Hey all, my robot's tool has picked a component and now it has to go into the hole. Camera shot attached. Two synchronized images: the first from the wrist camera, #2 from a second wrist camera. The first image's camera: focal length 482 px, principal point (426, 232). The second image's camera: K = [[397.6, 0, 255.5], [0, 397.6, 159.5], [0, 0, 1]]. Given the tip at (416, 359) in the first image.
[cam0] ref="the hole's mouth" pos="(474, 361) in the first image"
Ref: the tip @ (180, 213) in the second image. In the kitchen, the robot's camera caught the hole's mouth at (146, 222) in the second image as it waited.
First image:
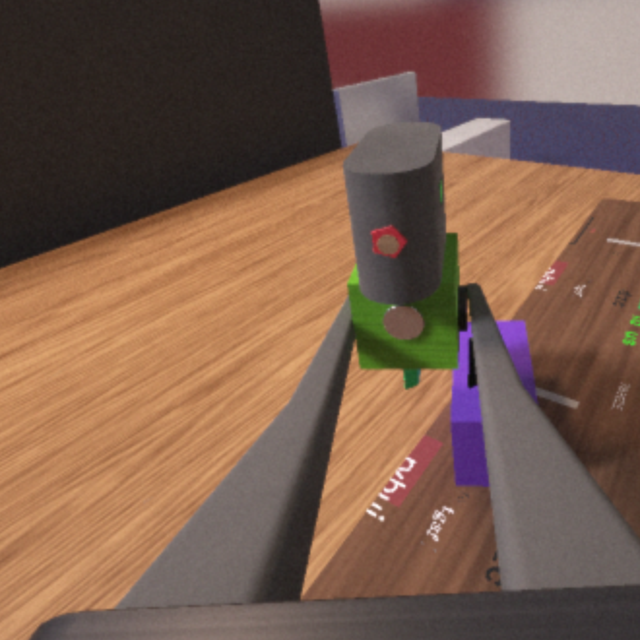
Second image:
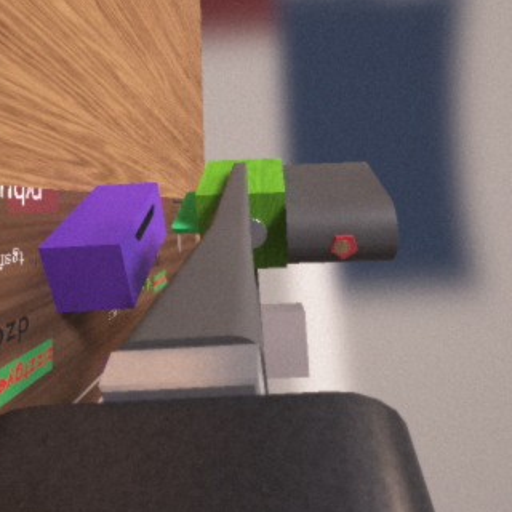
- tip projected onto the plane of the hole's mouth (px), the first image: (422, 413)
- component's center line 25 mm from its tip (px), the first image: (411, 303)
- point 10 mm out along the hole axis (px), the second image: (165, 221)
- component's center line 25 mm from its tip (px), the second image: (239, 210)
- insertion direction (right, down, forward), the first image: [0.08, 0.91, 0.42]
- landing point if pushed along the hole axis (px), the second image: (117, 216)
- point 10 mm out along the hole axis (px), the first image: (474, 343)
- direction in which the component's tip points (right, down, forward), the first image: [0.06, 0.90, 0.42]
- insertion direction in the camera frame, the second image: [-1.00, 0.06, 0.04]
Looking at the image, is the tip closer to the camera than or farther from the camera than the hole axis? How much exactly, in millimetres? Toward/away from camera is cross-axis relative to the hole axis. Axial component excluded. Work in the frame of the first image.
29.1 mm closer
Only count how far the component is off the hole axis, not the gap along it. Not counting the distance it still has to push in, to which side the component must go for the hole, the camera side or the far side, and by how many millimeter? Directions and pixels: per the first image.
To the far side, 29.1 mm.
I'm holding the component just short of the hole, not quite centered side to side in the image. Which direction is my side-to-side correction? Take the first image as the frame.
Rightward.
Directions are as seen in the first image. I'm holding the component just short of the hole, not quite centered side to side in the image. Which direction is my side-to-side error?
Leftward.
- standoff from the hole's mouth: 26.7 mm
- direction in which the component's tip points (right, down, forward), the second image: [-1.00, 0.04, 0.04]
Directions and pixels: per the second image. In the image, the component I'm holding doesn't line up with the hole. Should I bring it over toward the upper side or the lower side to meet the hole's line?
lower
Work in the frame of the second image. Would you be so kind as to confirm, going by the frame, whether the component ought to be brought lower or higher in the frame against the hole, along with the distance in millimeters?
Lower, 3.5 mm
